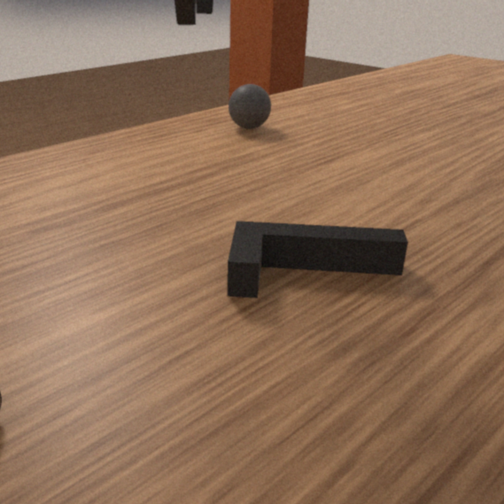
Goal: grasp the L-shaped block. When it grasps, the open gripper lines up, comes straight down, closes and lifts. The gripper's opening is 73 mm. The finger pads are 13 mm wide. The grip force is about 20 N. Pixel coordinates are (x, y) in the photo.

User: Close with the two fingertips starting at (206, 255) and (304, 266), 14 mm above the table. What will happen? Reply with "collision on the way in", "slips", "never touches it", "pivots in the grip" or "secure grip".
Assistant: secure grip
